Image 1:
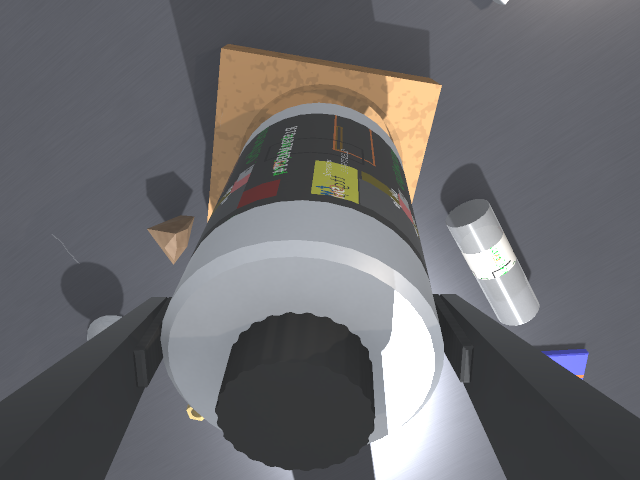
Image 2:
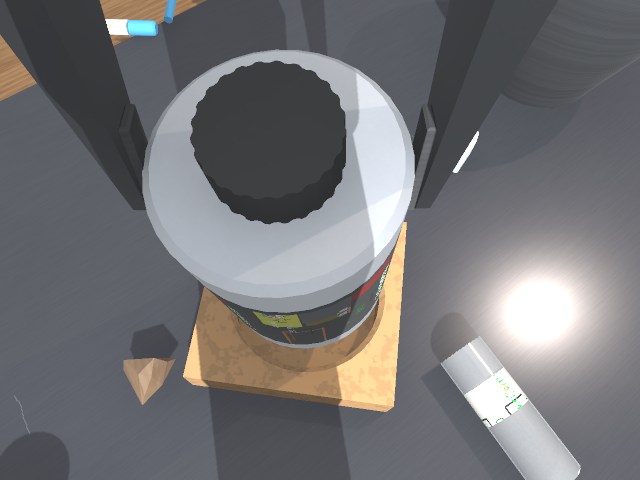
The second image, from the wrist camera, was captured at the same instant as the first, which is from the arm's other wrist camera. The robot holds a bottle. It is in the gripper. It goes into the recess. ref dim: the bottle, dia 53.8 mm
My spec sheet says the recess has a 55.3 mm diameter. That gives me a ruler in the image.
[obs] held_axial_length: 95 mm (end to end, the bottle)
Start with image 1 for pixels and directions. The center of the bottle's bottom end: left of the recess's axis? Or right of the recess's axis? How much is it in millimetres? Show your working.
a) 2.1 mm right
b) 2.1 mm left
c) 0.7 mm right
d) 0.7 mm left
Leading end at (320, 183), recess at (321, 169)
Gap along the axis ≈ 20.3 mm
Pushed straight in, it lands at (318, 165)
Its miss has a component of 2.0 px left
Scale that way ≈ 2.78 px/mm
Offset = 2.0 / 2.78 = 0.7 mm
Answer: d
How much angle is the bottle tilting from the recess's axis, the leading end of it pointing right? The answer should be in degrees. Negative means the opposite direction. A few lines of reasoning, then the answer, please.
Leading end at (320, 183)
50 mm back along its center line: (311, 269)
If it were straight, that would be at (326, 251)
The difference has a component of 17.8 px left
At about 4.17 px/mm, that's 17.8 / 4.17 = 4.3 mm
Its rear end leans asin(4.3 / 50) = 5° that way, so its leading end points right
Answer: 5
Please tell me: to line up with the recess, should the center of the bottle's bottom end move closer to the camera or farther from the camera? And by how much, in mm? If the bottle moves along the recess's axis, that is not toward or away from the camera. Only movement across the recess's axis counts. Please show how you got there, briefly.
Image 1: leading end at (320, 183), recess at (321, 169)
Image 2: leading end at (305, 269), recess at (307, 292)
Let g be the gap along the axis, d the offset away from image 1's camera, and s the offset to the right in image 1
s ≈ -0.7 mm
In image 1 it looks 4.6 mm out along the axis: 0.3 g + 0.95 d + 0.01 s = 4.6
In image 2 it looks 7.8 mm out along the axis: 0.32 g - 0.94 d + 0.14 s = 7.8
Solving: g = 20.2 mm, d = -1.5 mm
Answer: Farther, 1.5 mm
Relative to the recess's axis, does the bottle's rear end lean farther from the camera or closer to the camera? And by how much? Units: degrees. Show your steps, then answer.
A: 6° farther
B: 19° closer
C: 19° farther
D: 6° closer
If it were straight, the bottle would be seen about 19° from end-on
It's seen about 25° from end-on
Its rear end leans 25 - 19 = 6° farther from the camera, so its leading end points closer to the camera
Answer: A
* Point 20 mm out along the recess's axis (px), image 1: (323, 187)
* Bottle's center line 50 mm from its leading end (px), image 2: (291, 218)
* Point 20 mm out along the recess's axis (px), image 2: (307, 274)
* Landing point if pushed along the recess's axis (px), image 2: (304, 289)
